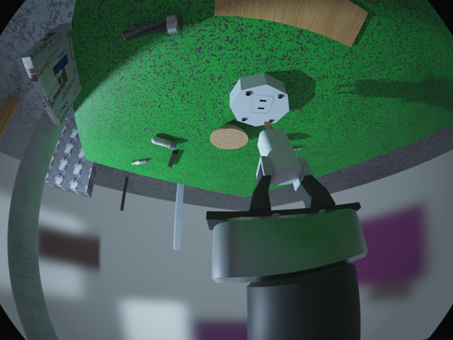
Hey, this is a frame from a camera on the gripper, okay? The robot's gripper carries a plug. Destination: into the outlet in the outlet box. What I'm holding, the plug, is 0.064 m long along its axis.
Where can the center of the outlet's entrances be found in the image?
[262, 104]
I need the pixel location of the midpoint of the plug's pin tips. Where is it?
[265, 126]
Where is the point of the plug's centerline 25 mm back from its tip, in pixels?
[273, 143]
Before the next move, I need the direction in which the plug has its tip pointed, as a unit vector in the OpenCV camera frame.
[-0.12, -0.81, 0.57]
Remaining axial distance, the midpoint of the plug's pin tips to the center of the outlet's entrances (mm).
31.6 mm
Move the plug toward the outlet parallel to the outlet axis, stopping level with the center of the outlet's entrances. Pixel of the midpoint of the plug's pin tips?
[262, 105]
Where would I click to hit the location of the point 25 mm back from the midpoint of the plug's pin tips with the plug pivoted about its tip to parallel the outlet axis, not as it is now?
[268, 147]
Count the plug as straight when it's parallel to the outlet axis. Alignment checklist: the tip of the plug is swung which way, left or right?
left
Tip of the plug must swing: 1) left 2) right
2
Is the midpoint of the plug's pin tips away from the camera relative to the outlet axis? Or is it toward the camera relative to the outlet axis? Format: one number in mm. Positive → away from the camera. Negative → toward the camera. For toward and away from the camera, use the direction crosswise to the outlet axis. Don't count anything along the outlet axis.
1.0
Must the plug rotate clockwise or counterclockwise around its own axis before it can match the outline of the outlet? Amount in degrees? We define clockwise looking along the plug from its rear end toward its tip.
Hard to tell from this view: somewhere between 15 degrees clockwise and 13 degrees counterclockwise. I'd look again from closer, or from another side.
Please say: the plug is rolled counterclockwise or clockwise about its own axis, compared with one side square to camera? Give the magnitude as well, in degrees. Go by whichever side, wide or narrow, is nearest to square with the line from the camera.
Unclear from this view: probably between 33 degrees clockwise and 5 degrees clockwise. I'd look again from closer, or from another side.
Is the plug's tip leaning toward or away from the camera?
It's leaning away from the camera.
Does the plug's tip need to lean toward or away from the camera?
It needs to lean toward the camera.
